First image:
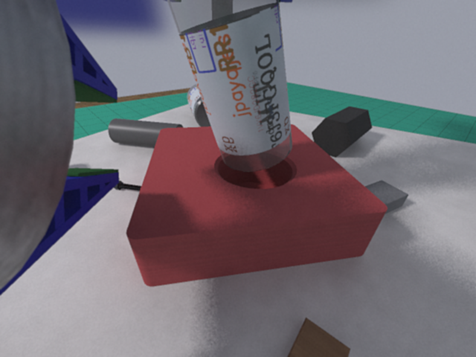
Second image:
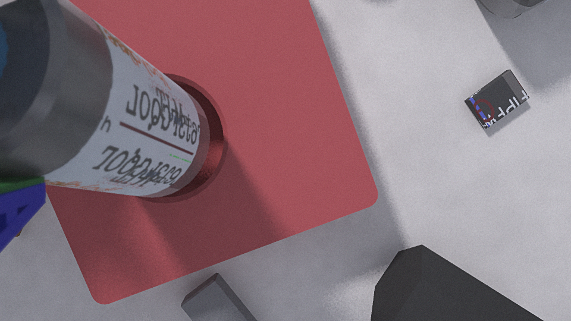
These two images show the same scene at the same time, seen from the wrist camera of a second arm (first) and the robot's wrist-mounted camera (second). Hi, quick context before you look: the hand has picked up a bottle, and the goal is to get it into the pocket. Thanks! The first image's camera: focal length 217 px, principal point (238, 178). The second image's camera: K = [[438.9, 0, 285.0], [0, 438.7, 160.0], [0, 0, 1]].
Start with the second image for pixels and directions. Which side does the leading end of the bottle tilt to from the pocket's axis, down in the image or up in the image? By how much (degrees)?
15 degrees down
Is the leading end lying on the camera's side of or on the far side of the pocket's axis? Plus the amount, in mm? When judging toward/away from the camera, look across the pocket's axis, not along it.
0.4 mm to the camera's side
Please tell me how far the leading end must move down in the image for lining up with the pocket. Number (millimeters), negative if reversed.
-0.4
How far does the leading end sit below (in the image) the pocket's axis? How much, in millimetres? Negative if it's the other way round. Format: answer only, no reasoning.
+0.4
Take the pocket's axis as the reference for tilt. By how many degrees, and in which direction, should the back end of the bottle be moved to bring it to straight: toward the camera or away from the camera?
7°, toward the camera
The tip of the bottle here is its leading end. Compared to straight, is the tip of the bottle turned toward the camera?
Yes
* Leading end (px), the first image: (256, 151)
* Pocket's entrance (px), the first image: (255, 164)
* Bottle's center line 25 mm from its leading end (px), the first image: (248, 111)
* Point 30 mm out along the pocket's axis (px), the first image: (259, 116)
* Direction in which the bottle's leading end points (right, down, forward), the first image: [0.24, 0.74, 0.63]
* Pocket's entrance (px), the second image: (162, 139)
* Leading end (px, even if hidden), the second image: (157, 141)
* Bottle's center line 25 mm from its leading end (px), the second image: (121, 125)
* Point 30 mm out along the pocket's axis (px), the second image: (136, 143)
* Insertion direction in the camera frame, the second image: [0.00, -0.10, 1.00]
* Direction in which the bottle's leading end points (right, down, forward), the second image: [0.16, 0.14, 0.98]
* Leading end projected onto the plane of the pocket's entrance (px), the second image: (164, 139)
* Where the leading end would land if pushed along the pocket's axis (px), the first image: (255, 164)
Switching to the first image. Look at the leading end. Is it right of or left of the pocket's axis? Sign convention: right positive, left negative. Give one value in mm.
+0.3
